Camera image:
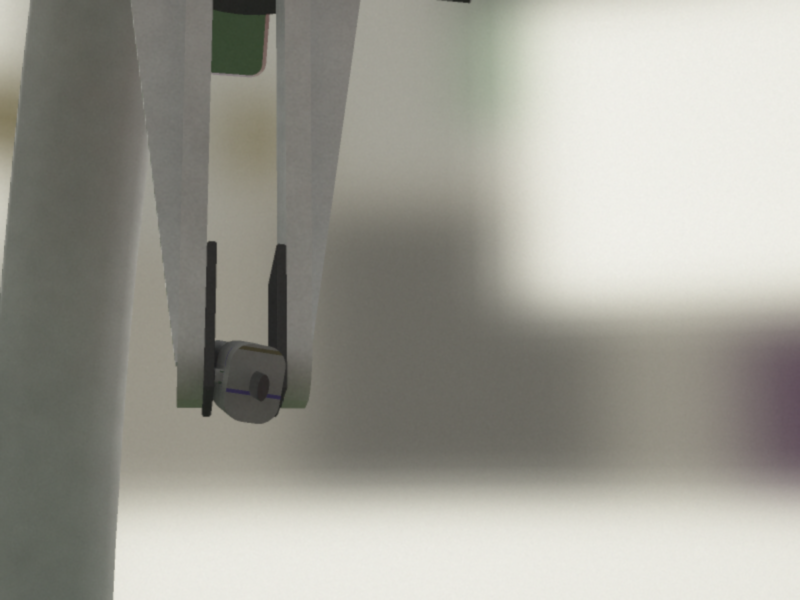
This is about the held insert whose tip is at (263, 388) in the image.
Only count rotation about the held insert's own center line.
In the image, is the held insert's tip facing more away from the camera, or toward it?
toward
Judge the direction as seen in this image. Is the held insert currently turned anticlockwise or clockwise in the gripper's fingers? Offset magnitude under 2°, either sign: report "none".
clockwise
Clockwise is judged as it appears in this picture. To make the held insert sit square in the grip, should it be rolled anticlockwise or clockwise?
anticlockwise
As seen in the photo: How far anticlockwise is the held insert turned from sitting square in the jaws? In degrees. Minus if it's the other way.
-8.1
